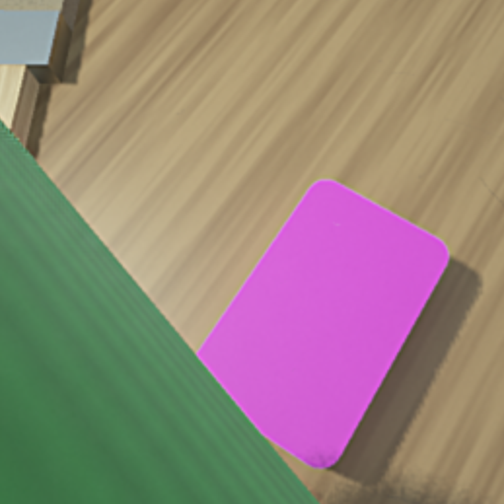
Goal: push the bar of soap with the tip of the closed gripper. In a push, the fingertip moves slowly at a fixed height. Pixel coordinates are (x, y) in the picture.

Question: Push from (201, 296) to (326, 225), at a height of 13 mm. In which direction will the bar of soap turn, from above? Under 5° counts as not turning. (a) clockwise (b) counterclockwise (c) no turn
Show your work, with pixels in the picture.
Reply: In the picture, it goes mostly right.
The center of mass is at (323, 318).
The push's line passes above the center of mass.
Pushing right, above the center of mass, turns it clockwise.
Answer: a
